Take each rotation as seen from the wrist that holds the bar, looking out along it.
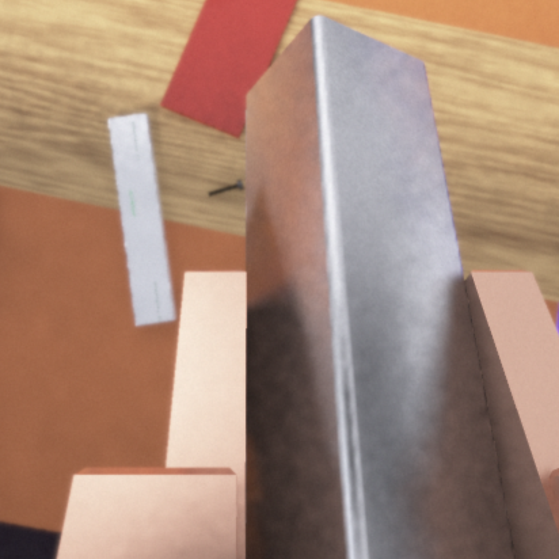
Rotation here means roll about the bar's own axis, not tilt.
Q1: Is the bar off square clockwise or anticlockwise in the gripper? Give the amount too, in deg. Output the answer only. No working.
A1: Clockwise, 28 degrees

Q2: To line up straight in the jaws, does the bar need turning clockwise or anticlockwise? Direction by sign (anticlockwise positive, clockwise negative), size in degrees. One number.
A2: 28

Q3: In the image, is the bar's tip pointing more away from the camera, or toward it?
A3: Away
